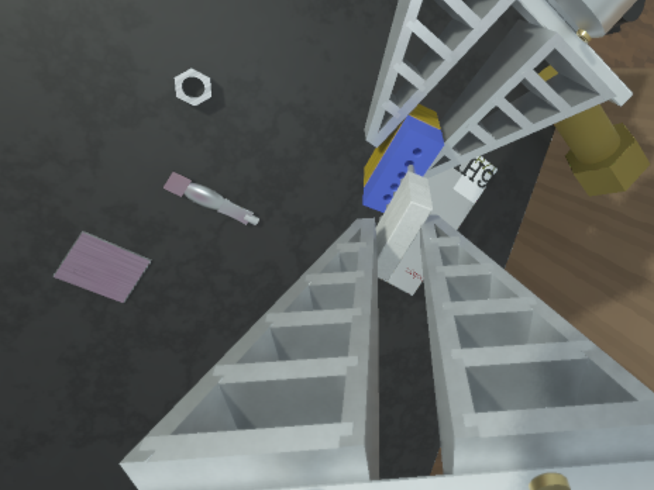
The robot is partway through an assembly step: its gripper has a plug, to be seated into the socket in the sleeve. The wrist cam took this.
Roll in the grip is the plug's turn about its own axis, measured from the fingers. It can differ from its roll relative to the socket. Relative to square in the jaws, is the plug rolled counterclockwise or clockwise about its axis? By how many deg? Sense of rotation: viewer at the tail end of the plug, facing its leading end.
clockwise, 28°
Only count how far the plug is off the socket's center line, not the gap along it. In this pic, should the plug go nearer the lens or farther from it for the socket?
Farther
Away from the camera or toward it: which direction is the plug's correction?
Away from the camera.
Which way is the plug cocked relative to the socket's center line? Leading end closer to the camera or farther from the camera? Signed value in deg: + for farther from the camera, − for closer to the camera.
4
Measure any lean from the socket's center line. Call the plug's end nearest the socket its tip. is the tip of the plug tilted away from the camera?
yes
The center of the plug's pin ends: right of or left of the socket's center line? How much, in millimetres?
left, 2.2 mm
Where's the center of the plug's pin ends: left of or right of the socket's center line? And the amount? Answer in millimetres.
left, 2.2 mm
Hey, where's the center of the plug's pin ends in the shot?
x=396, y=193
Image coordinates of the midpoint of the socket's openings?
x=402, y=176
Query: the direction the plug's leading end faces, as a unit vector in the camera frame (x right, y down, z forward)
[-0.06, -0.53, 0.85]
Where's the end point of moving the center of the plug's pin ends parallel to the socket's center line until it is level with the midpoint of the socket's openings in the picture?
x=394, y=172
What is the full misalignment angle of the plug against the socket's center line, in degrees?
4°
